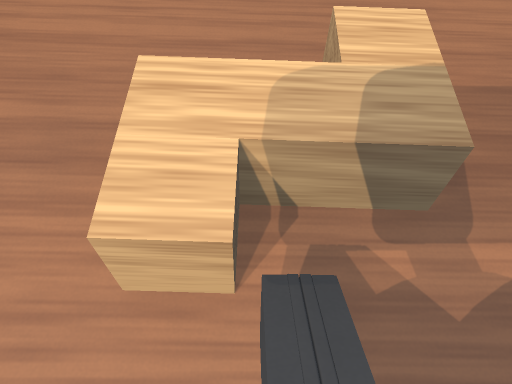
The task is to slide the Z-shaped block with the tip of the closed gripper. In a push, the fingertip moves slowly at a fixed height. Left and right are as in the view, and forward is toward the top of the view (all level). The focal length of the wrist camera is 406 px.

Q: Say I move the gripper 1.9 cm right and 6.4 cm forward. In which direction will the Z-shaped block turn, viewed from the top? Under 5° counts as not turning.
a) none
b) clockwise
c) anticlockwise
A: c
